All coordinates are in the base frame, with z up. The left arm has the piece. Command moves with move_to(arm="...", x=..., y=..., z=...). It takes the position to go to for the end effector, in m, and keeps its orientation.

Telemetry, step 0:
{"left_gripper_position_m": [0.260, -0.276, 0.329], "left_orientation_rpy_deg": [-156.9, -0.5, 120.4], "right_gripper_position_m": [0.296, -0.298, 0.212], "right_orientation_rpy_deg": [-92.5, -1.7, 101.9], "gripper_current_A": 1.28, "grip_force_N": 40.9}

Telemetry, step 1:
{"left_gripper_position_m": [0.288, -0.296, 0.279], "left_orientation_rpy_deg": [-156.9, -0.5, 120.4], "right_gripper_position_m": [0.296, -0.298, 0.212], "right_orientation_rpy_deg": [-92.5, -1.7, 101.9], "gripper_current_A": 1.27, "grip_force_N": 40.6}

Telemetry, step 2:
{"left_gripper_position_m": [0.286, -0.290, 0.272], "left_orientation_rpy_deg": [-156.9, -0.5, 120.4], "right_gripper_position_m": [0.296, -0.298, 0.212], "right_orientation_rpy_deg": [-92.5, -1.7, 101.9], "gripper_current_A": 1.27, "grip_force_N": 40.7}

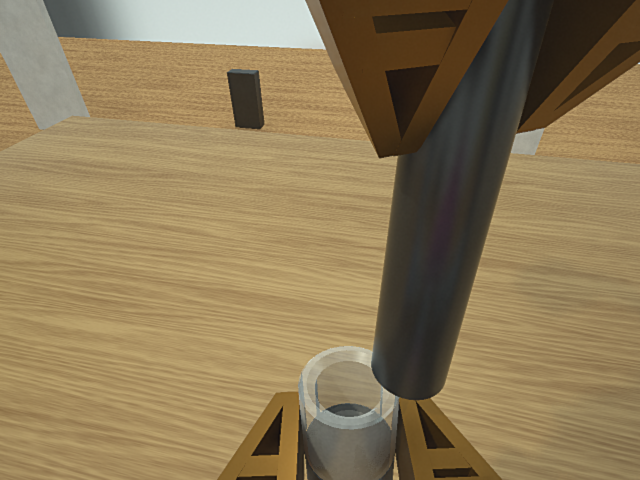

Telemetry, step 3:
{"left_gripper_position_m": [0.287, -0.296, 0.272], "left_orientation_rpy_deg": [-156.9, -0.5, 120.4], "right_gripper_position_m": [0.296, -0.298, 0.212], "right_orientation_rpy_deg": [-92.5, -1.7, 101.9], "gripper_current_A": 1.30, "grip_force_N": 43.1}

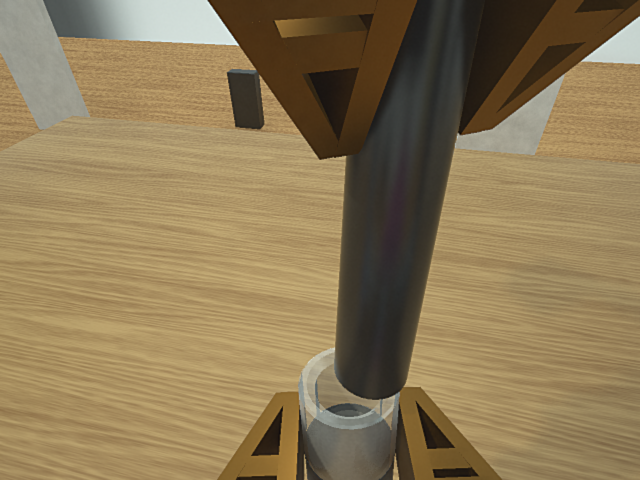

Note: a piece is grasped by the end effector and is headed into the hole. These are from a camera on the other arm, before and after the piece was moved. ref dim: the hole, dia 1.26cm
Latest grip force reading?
43.1 N
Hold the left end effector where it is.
move_to(arm="left", x=0.287, y=-0.296, z=0.272)
